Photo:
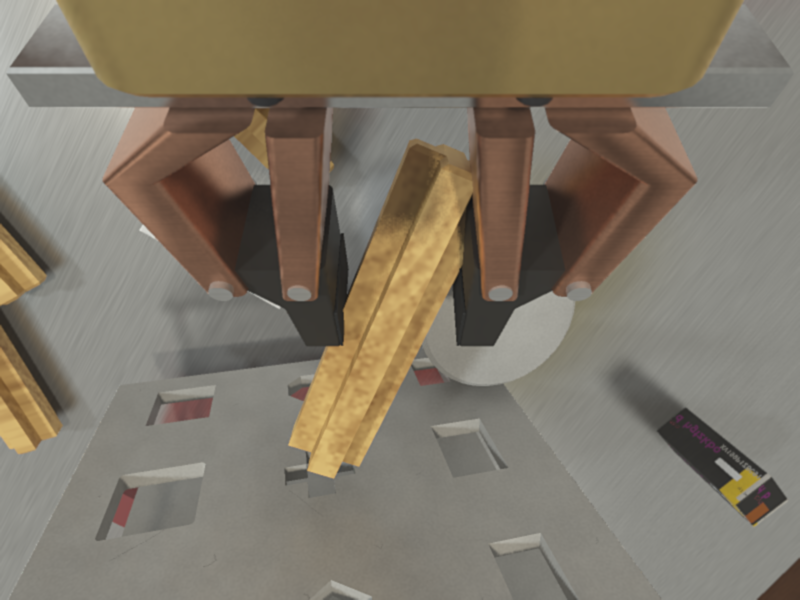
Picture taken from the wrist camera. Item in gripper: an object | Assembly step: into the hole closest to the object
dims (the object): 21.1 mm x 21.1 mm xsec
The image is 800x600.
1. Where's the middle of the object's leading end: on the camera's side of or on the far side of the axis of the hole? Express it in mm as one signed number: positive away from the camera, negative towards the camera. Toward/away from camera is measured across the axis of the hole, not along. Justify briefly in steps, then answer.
Tip at [324, 449], hole at [319, 470]
Gap along the axis ≈ 12.7 mm
Pushed straight in, it lands at [328, 482]
Its miss has a component of 13.5 px towards the camera
Scale that way ≈ 2.3 px/mm
Offset = 13.5 / 2.3 = 5.9 mm
Final answer: -5.9
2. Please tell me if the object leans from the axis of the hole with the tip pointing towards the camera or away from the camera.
away
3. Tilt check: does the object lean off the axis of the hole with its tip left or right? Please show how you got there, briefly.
Tip at [324, 449]
50 mm back along its center line: [387, 311]
If it were straight, that would be at [308, 290]
The difference has a component of 75.1 px right
At about 4.02 px/mm, that's 75.1 / 4.02 = 18.7 mm
Its tail end leans asin(18.7 / 50) = 22° that way, so its tip points left
Final answer: left
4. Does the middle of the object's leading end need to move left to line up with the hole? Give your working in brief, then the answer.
Tip at [324, 449], hole at [319, 470]
Gap along the axis ≈ 12.7 mm
Pushed straight in, it lands at [328, 482]
Its miss has a component of 7.2 px right
Scale that way ≈ 3.34 px/mm
Offset = 7.2 / 3.34 = 2.2 mm
Final answer: yes
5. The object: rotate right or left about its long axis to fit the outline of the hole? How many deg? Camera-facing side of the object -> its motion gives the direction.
12° right
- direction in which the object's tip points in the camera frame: [-0.38, 0.81, 0.44]
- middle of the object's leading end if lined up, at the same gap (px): [316, 437]
